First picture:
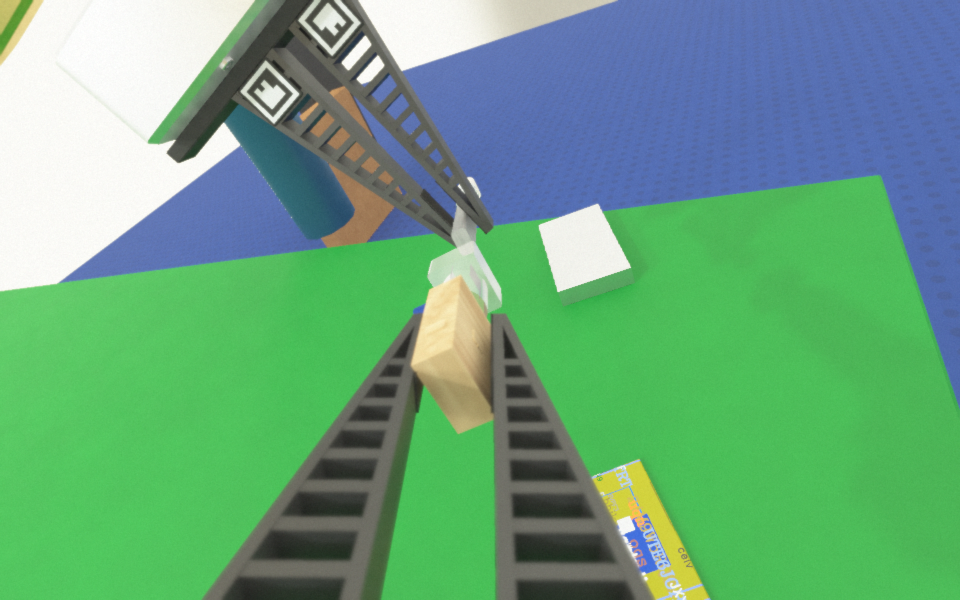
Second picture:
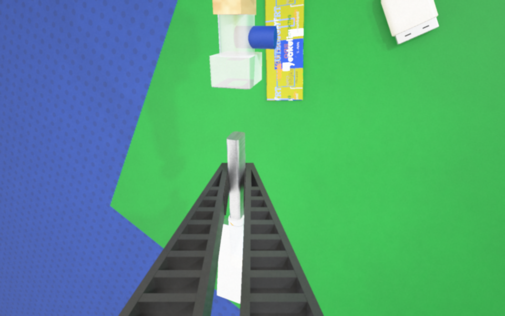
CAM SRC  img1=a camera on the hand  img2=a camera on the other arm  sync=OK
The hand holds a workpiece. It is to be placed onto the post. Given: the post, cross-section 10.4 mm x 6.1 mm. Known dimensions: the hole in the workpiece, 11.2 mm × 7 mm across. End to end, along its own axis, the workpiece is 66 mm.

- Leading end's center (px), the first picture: (466, 276)
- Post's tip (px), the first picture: (463, 242)
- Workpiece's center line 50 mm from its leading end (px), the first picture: (458, 355)
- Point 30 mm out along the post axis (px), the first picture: (459, 273)
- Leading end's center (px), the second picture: (237, 83)
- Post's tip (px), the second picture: (235, 135)
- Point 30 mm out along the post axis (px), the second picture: (233, 67)
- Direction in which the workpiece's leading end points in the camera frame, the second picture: [0.00, 0.89, 0.45]
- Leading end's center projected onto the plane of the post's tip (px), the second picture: (239, 132)
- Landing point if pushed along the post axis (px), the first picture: (468, 252)
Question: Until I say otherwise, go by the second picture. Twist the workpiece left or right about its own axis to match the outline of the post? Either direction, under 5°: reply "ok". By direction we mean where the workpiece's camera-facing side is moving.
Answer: ok
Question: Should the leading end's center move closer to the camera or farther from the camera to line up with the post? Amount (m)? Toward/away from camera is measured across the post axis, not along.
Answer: Closer, 0.0042 m
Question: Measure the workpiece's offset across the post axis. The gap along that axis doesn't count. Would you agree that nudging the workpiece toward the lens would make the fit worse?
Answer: No
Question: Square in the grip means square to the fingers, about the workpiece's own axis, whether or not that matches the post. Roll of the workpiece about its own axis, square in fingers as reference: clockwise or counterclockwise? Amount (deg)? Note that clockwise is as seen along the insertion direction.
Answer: Counterclockwise, 28°
